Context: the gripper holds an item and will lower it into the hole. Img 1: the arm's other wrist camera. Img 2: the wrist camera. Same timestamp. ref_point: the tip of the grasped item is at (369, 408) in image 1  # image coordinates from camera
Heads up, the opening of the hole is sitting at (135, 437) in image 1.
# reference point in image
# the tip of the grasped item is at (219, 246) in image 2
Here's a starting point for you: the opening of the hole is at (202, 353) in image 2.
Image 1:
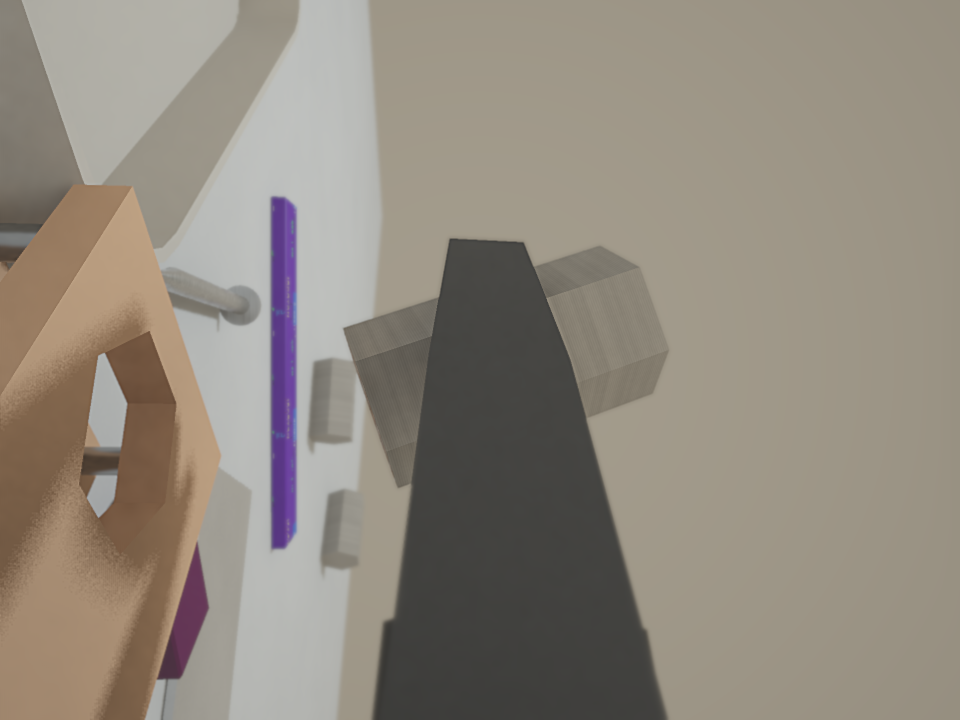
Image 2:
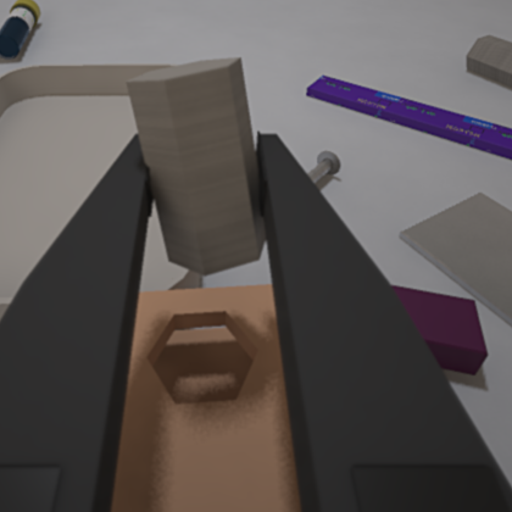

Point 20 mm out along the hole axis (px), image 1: (288, 438)
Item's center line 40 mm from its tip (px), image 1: (606, 326)
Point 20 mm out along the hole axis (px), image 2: (201, 307)
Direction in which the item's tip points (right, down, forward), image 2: [0.18, 0.93, 0.32]
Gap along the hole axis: 29.9 mm
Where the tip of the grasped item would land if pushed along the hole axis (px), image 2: (218, 319)
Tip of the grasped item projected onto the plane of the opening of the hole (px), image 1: (167, 406)
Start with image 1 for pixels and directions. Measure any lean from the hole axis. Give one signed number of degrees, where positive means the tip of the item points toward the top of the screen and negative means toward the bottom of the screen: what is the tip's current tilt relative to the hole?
-20
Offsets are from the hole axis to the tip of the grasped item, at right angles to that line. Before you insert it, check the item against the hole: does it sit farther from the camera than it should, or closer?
Farther
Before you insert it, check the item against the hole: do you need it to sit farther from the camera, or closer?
Closer
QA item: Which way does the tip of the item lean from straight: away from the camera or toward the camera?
The tip leans 6° toward the camera.
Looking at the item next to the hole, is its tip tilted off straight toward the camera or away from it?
Its tip is tilted off toward the camera.
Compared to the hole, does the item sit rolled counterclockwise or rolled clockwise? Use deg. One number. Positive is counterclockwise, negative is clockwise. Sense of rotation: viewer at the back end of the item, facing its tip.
+12
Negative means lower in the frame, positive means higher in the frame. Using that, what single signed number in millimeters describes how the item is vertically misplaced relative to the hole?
+4.3 mm
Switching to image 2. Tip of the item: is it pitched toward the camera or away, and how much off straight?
Toward, 18°
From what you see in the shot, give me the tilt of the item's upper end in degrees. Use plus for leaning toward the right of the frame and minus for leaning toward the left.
-10°
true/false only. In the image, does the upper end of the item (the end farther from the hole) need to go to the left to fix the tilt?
false
